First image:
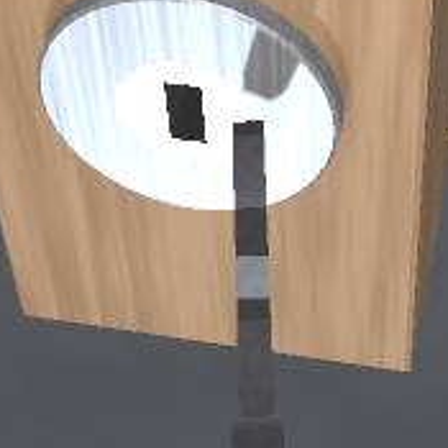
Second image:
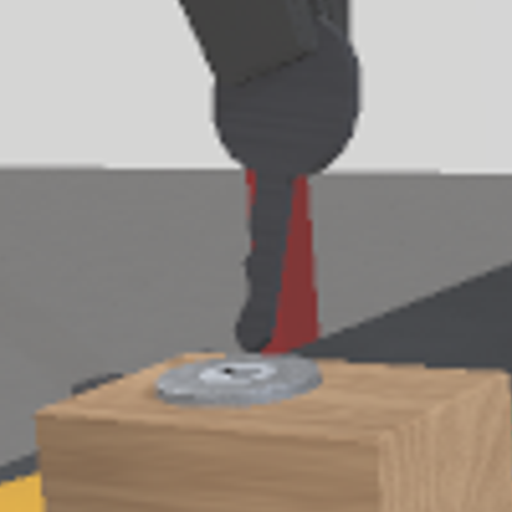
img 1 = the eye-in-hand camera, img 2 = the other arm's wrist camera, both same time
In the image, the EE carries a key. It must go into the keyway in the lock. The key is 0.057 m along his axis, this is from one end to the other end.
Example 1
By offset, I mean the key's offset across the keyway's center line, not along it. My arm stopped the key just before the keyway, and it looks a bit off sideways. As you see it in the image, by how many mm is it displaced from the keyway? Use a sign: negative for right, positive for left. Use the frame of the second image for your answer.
-2.4 mm
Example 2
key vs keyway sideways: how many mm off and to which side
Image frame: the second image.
2.4 mm, right
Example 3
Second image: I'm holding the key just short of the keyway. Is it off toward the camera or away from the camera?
It's off away from the camera.
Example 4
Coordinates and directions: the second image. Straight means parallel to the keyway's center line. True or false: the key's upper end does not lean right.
false
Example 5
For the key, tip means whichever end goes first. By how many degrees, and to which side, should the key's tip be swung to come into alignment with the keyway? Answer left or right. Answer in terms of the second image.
12 degrees, right
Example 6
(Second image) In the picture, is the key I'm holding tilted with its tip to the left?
Yes
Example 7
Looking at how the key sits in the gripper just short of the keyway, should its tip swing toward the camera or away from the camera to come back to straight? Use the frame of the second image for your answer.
Its tip should swing 7° away from the camera.
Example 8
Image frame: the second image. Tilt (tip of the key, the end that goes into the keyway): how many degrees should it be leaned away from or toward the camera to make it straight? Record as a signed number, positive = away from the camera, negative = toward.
7°
